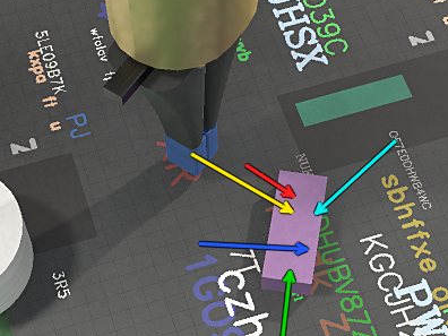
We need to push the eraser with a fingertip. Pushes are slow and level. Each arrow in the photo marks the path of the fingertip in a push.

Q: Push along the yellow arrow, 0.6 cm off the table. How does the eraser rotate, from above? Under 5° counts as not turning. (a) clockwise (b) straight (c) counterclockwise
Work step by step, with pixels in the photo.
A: The push goes from (192, 154) to (291, 211).
In the photo, it goes mostly right.
The center of mass is at (294, 232).
The push's line passes above the center of mass.
Pushing right, above the center of mass, turns it clockwise.
Answer: a
